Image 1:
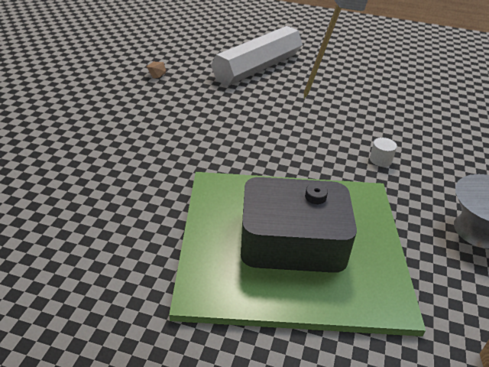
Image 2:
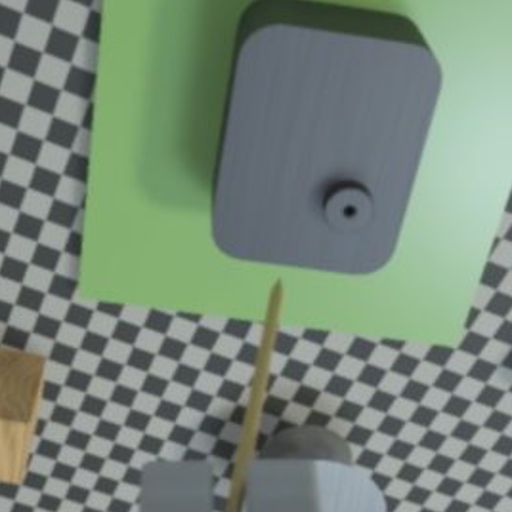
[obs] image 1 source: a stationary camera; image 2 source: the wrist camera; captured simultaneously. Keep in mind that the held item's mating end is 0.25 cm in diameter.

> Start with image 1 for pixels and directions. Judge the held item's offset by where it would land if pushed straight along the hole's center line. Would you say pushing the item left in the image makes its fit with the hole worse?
Yes

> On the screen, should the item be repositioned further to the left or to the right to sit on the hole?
It should be repositioned further to the right.

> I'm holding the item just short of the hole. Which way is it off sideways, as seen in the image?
Left.

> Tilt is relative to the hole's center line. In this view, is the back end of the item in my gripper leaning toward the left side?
No

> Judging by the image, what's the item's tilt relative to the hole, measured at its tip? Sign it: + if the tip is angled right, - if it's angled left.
-10.7°

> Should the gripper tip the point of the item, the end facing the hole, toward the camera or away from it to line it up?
Toward the camera

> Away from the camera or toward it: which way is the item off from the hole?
toward
